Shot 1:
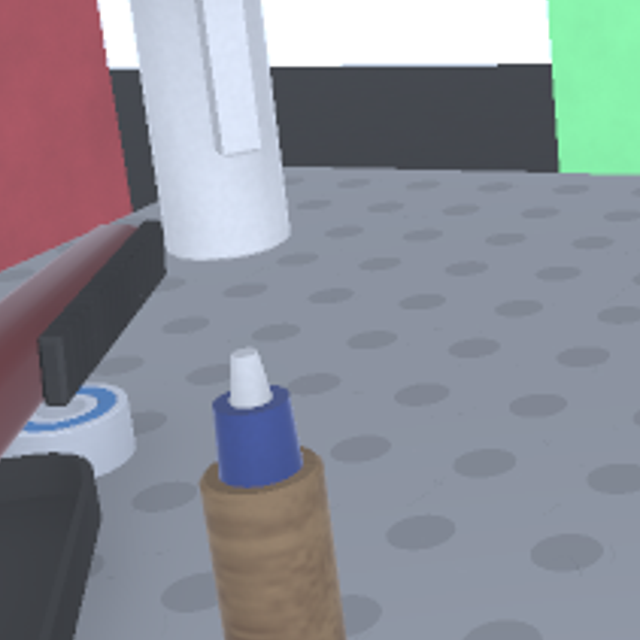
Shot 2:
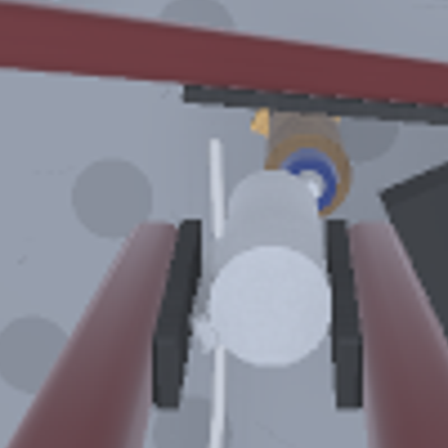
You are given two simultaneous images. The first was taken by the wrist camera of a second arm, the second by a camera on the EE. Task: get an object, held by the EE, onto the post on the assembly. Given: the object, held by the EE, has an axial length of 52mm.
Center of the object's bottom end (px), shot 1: [229, 242]
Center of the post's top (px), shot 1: [244, 352]
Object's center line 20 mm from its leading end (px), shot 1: [202, 46]
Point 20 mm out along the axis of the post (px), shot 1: [218, 173]
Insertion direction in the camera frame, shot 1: [0.08, 0.96, 0.27]
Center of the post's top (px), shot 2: [309, 191]
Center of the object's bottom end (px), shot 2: [272, 213]
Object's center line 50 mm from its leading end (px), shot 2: [270, 301]
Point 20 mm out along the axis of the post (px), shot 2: [311, 214]
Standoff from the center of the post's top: 14 mm
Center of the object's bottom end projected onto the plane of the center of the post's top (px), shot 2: [273, 197]
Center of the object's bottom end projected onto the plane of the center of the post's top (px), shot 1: [247, 369]
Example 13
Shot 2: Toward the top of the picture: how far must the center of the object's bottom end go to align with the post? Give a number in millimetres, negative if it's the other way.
1
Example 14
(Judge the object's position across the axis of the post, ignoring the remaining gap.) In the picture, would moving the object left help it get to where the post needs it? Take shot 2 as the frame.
No
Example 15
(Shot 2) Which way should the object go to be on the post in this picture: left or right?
right
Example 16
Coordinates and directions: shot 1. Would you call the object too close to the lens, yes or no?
Yes
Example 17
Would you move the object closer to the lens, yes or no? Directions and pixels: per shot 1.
No
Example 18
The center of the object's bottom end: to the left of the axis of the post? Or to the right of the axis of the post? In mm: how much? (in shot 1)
0 mm
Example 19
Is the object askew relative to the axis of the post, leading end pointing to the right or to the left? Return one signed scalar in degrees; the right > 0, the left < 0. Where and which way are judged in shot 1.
-0.5
